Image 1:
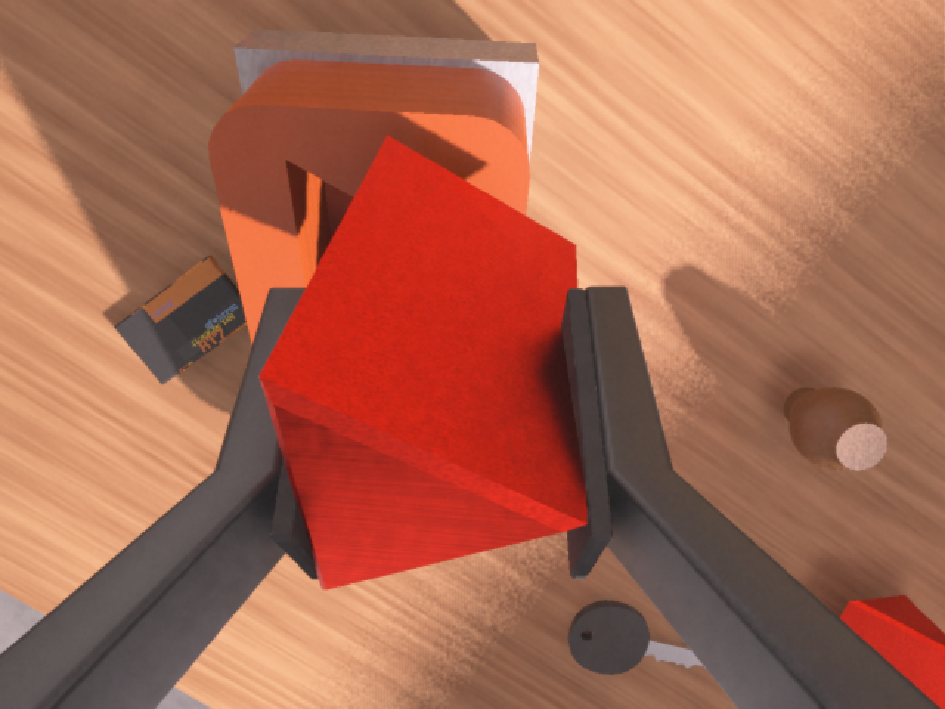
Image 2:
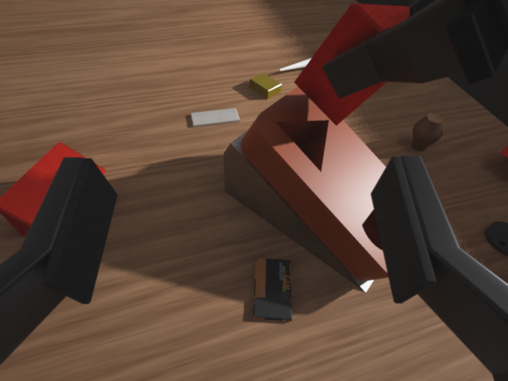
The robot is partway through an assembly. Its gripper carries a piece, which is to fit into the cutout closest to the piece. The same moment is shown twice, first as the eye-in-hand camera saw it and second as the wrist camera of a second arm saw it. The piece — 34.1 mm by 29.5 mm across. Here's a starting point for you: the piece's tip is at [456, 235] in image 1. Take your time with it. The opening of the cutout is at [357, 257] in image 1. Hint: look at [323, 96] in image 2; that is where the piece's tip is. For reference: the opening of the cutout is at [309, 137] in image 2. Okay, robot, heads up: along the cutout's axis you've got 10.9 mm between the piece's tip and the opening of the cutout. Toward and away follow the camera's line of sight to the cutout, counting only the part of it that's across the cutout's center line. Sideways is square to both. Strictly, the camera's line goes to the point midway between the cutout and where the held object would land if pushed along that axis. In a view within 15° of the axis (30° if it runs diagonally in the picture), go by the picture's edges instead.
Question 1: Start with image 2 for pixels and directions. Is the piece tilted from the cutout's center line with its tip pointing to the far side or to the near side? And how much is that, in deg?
far side, 4 deg
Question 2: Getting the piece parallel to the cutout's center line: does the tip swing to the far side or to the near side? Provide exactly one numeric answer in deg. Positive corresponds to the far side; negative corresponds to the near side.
-4
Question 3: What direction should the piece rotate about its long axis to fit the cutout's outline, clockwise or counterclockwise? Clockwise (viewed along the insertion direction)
clockwise
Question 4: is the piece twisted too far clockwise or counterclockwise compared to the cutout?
counterclockwise
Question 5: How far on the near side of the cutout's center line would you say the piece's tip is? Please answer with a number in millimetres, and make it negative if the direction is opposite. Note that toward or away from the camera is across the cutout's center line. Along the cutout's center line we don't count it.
-20
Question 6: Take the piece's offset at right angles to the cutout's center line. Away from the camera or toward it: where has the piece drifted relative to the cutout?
Away from it
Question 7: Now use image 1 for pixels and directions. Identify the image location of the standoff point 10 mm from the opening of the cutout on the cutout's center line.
[347, 287]
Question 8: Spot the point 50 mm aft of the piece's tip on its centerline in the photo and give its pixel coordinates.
[399, 469]
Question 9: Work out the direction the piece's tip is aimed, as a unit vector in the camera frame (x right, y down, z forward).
[0.10, -0.64, 0.76]
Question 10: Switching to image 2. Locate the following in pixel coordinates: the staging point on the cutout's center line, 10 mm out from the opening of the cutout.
[318, 128]
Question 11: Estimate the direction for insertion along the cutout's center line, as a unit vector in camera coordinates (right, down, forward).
[-0.38, 0.35, 0.86]
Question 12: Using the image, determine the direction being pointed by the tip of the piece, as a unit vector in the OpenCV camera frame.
[-0.33, 0.31, 0.89]
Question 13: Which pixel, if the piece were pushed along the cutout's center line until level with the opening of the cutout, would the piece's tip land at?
[313, 107]
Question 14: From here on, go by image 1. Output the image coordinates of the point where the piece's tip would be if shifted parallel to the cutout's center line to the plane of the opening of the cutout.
[459, 205]
